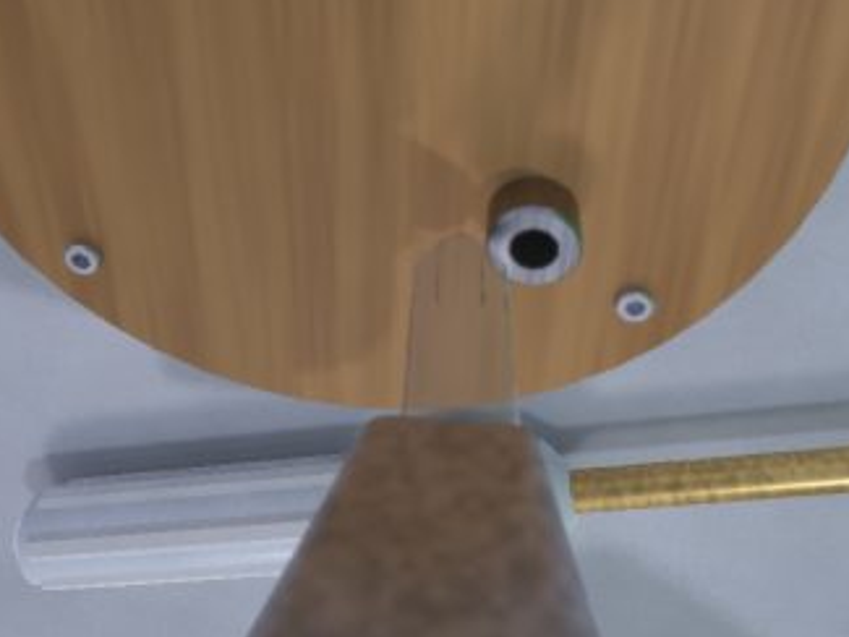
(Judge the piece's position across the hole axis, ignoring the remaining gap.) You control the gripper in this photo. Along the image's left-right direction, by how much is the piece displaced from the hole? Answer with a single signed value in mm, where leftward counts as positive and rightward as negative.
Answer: +7 mm
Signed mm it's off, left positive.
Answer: 7 mm
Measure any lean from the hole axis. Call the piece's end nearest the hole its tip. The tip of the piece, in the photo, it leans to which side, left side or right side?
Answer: left
